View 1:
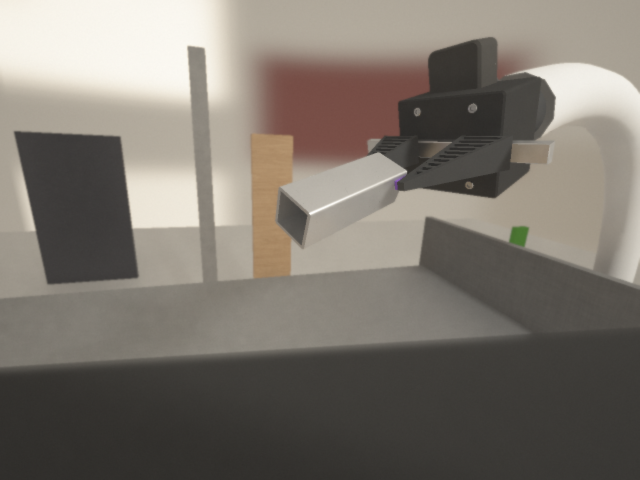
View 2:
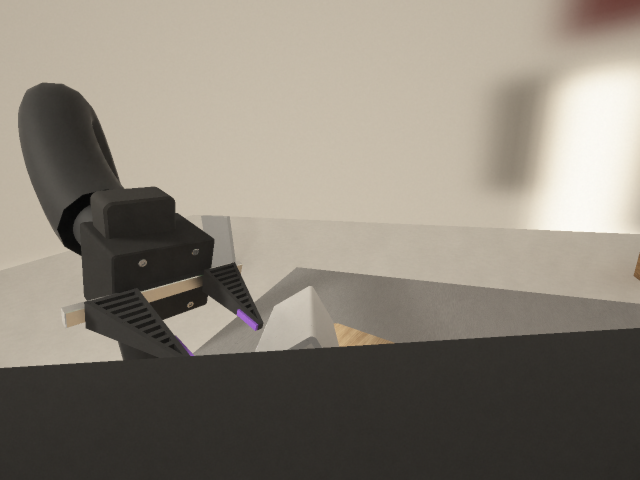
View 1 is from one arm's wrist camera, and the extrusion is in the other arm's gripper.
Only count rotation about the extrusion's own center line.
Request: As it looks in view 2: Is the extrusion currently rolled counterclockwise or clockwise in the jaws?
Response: Counterclockwise
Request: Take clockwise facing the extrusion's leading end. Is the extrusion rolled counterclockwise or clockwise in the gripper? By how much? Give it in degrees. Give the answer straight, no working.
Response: Clockwise, 27 degrees
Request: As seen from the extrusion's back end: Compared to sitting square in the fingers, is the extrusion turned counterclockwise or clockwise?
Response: Counterclockwise
